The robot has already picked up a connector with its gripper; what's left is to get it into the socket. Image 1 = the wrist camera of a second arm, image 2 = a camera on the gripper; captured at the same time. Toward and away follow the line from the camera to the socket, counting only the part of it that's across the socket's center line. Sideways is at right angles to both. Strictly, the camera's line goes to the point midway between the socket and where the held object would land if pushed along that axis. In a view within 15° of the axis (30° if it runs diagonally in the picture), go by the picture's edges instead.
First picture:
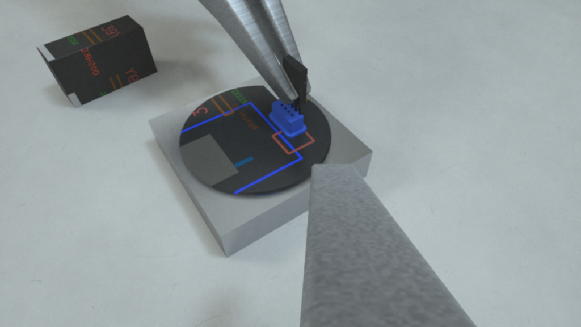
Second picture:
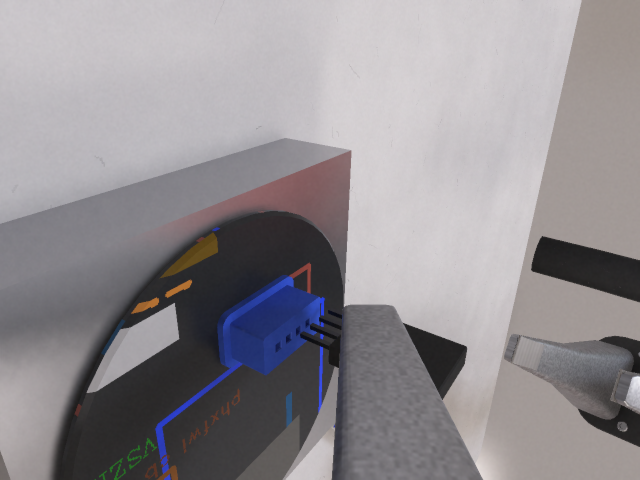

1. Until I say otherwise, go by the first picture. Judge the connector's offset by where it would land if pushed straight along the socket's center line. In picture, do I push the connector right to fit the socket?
No

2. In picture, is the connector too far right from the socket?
Yes

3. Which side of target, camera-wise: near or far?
Near.

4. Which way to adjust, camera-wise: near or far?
Far.

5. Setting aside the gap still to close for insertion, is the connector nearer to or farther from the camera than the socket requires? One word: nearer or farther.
nearer
